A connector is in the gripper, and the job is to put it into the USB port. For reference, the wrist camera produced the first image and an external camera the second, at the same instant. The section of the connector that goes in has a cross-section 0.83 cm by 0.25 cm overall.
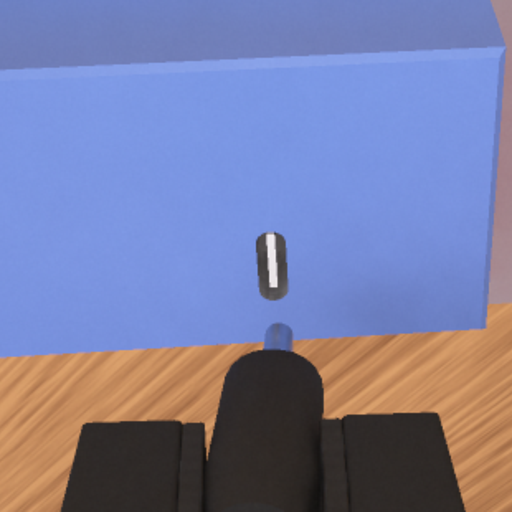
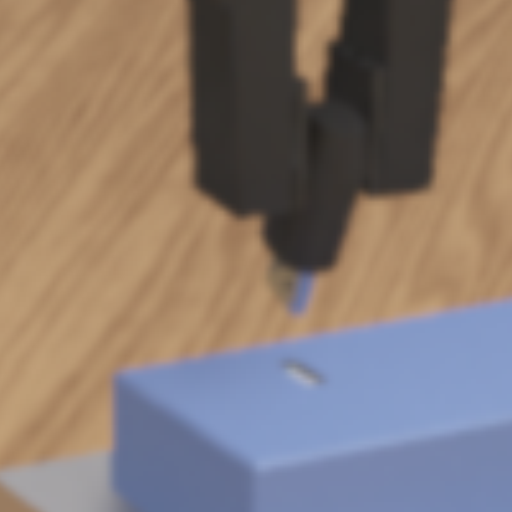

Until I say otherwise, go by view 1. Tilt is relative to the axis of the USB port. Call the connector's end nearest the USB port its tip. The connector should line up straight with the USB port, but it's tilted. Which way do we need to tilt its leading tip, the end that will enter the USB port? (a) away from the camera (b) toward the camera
b
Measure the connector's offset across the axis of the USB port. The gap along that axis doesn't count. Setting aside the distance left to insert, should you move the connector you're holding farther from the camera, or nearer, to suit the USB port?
Nearer
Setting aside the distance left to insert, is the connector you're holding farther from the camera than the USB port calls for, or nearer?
Farther
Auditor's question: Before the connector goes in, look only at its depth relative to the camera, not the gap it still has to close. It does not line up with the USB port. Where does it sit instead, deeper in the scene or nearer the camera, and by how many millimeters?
Deeper in the scene, 4.0 mm
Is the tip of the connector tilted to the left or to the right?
The tip is tilted to the right.
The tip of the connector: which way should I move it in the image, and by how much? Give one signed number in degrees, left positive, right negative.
4.6°
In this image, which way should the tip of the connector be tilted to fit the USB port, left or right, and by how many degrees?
Left, 4.6 degrees
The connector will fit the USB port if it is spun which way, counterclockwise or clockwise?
counterclockwise
